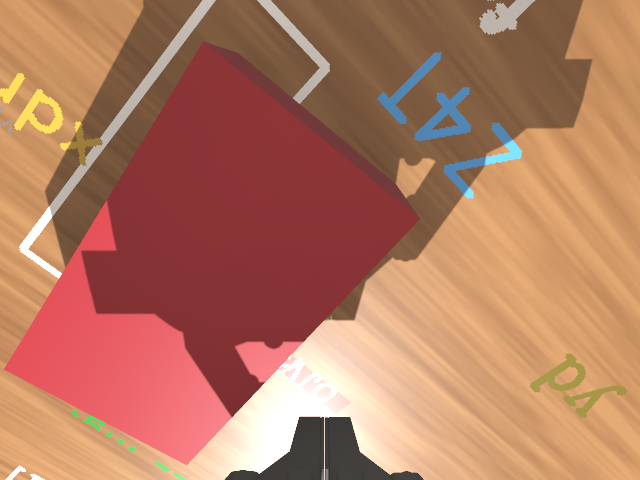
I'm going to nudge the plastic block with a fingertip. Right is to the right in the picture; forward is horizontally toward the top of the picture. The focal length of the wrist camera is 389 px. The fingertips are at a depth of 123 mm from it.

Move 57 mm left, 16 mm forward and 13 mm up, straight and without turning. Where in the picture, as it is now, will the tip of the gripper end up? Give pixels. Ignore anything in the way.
(114, 421)

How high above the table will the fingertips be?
37 mm

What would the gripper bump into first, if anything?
The plastic block

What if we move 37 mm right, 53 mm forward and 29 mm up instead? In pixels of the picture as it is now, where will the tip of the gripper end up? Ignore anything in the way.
(516, 349)

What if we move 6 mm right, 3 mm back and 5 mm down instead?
(341, 421)

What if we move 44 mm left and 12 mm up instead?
(171, 460)

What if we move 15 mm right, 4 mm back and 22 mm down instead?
(363, 388)
